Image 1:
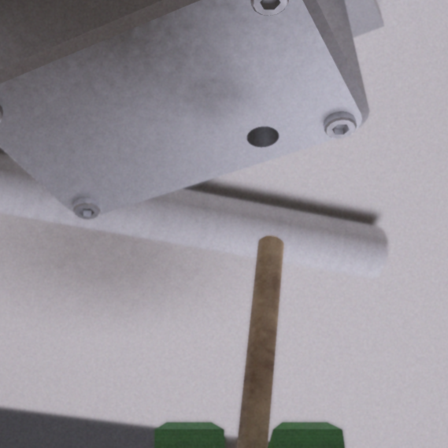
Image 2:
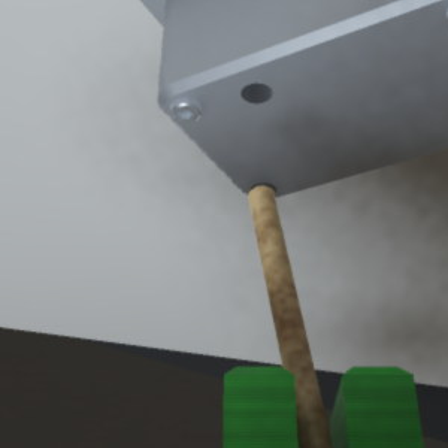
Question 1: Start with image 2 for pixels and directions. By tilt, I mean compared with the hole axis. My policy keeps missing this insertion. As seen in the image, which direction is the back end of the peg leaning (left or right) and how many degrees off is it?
Right, 9 degrees

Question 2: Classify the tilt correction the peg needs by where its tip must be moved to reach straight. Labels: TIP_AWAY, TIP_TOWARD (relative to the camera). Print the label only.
TIP_TOWARD

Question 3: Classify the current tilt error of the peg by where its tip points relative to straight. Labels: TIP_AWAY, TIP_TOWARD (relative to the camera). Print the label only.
TIP_AWAY

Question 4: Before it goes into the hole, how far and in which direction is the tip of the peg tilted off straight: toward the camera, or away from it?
2° away from the camera

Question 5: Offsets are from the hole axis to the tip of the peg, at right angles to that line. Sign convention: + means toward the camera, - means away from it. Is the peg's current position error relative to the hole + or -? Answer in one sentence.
The error is +.

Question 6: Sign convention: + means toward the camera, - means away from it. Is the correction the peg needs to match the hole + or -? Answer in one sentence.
The correction is -.
